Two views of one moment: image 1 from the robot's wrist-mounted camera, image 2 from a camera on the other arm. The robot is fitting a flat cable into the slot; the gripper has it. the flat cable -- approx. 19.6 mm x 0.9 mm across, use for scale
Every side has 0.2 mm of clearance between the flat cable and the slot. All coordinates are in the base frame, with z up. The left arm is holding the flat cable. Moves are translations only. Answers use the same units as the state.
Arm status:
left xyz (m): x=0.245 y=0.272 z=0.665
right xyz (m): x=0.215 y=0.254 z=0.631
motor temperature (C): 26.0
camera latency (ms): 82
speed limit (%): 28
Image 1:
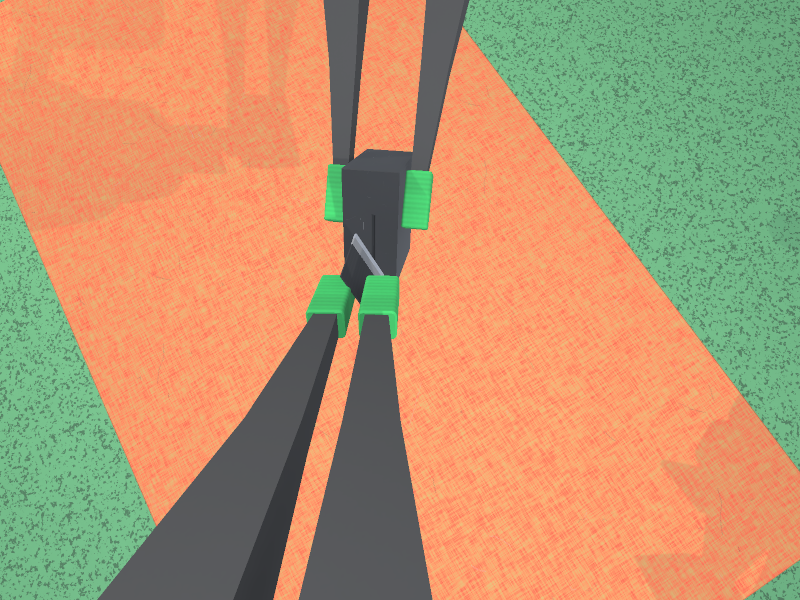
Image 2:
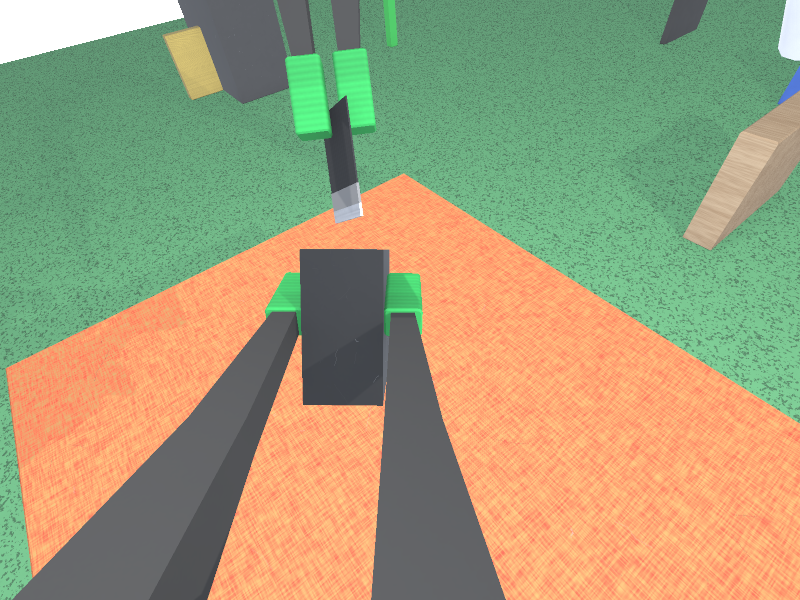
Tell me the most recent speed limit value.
28%
